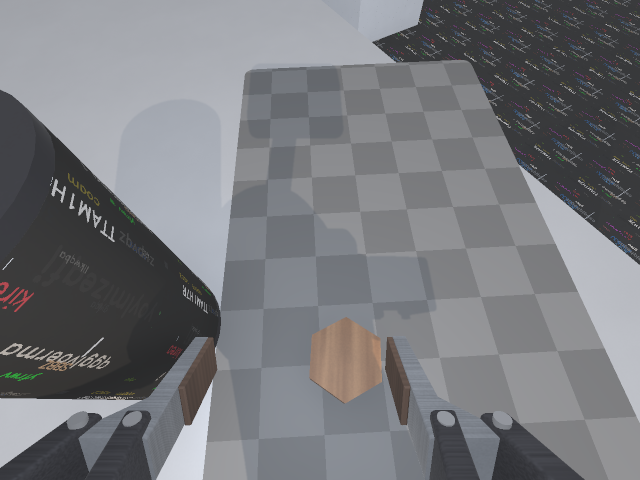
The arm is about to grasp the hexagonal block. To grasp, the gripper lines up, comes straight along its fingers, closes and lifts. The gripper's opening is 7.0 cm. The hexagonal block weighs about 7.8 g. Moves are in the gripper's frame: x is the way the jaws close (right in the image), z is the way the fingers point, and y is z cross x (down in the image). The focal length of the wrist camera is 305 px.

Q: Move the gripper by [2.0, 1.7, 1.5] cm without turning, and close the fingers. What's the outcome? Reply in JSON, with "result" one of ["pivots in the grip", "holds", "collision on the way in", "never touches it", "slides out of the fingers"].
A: {"result": "holds"}
